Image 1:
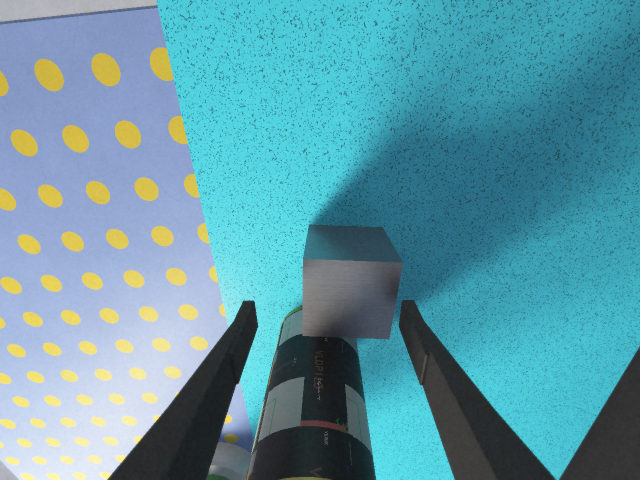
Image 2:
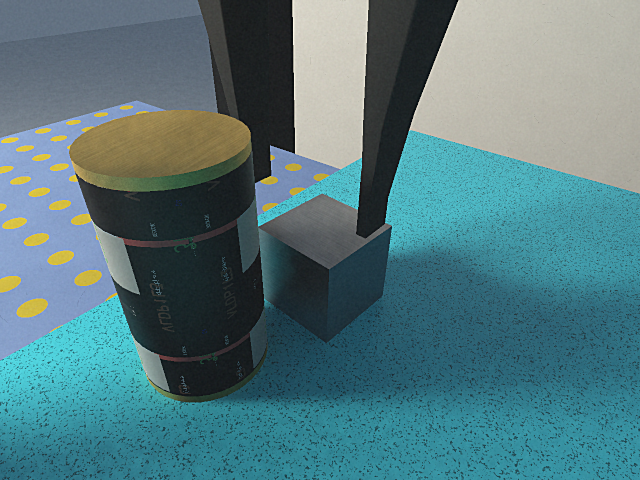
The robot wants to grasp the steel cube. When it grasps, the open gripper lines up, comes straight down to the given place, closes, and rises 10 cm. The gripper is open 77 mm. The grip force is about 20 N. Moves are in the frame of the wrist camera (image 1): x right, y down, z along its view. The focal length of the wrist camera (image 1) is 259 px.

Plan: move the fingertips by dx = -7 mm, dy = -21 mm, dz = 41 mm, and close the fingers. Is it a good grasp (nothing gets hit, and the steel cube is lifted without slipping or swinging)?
No

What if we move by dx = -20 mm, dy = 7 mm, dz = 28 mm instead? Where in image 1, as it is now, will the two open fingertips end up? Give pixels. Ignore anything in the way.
(236, 313) and (355, 312)

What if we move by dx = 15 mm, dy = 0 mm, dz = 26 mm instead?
(289, 302) and (410, 302)

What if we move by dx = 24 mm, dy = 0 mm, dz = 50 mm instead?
(305, 294) and (411, 294)
